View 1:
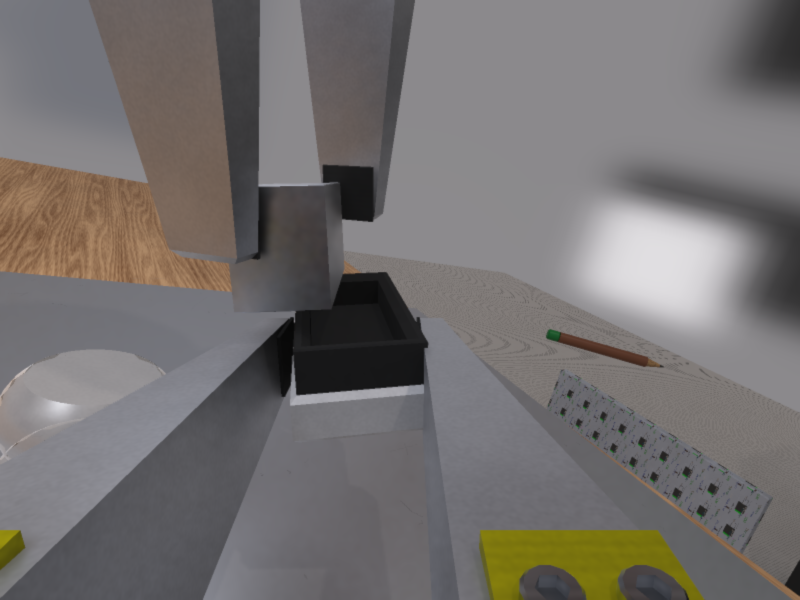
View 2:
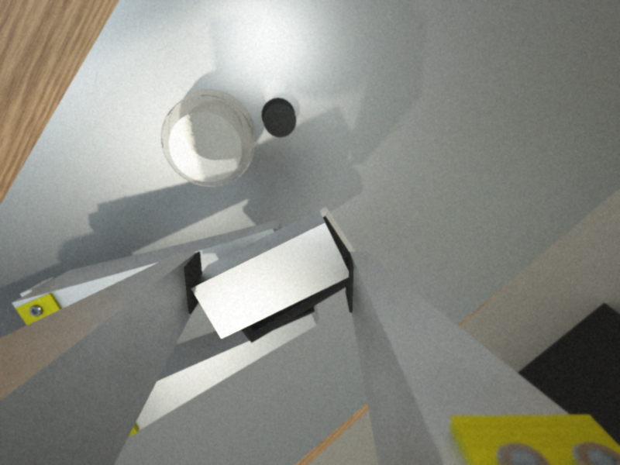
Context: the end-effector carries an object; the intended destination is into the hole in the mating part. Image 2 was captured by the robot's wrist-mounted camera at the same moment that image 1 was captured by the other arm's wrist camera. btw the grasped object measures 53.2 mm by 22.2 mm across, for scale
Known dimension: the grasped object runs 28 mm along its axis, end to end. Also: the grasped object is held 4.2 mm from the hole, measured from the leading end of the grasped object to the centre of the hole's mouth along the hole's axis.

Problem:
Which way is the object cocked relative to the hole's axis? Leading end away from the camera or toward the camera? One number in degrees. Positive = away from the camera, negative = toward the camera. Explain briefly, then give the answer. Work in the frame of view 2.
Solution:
Leading end at (274, 260)
20 mm back along its center line: (272, 274)
If it were straight, that would be at (269, 277)
The difference has a component of 3.3 px toward the camera
At about 2.45 px/mm, that's 3.3 / 2.45 = 1.3 mm
Its back end leans asin(1.3 / 20) = 4° that way, so its leading end points away from the camera
Answer: 4
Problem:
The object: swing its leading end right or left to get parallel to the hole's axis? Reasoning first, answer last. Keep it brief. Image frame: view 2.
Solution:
Leading end at (274, 260)
20 mm back along its center line: (272, 274)
If it were straight, that would be at (269, 277)
The difference has a component of 2.7 px right
At about 2.64 px/mm, that's 2.7 / 2.64 = 1.0 mm
Its back end leans asin(1.0 / 20) = 3° that way, so its leading end points left
Answer: right
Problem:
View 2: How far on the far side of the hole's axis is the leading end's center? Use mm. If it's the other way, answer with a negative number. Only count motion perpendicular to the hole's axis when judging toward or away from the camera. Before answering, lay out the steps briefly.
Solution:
View 2: leading end at (274, 260), hole at (287, 285)
View 1: leading end at (299, 287), hole at (350, 302)
Let g be the gap along the axis, d the offset away from view 2's camera, and s the offset to the right in view 2
s ≈ -7.9 mm
In view 2 it looks -9.8 mm out along the axis: 0.4 g + 0.92 d + 0.05 s = -9.8
In view 1 it looks 4.7 mm out along the axis: 0.95 g - 0.22 d + 0.24 s = 4.7
Solving: g = 4.2 mm, d = -12.0 mm
Answer: -12.0
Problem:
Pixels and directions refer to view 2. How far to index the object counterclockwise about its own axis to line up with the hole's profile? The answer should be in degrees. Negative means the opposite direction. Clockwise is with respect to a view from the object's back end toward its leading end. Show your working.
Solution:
Across its leading end, its midline runs from (220, 286) to (330, 232)
Matched to the hole, that would run from (224, 293) to (326, 226)
So it's rolled about 7° clockwise
Answer: 7
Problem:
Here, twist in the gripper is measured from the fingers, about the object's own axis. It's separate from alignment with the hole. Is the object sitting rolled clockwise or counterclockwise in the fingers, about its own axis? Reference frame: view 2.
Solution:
counterclockwise
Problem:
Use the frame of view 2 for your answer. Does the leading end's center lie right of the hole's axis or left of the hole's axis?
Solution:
left
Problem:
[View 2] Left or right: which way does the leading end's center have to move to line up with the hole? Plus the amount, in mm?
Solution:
right, 7.9 mm
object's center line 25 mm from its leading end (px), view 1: (293, 196)
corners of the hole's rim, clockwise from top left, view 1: (308, 278), (377, 274), (409, 335), (310, 342)
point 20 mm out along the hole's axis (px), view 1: (348, 232)
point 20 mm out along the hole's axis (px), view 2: (283, 305)
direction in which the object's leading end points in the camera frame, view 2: [-0.06, -0.22, 0.97]
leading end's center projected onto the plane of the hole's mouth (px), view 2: (275, 256)
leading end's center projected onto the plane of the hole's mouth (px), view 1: (300, 300)
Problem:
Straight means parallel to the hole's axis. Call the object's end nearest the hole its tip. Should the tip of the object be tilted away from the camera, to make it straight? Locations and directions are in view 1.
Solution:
Yes
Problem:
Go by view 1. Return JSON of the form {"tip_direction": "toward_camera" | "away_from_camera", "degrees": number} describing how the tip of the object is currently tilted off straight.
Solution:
{"tip_direction": "toward_camera", "degrees": 5}
